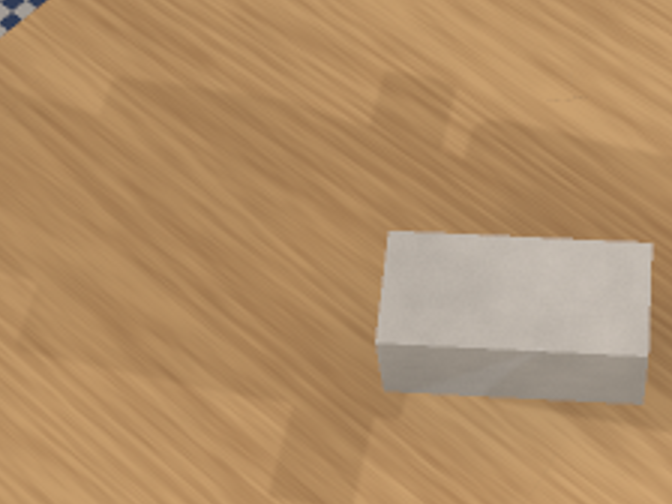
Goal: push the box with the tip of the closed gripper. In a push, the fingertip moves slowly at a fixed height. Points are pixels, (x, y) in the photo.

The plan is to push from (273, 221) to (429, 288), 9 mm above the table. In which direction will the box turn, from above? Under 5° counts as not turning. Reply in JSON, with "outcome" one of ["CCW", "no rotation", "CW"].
{"outcome": "no rotation"}
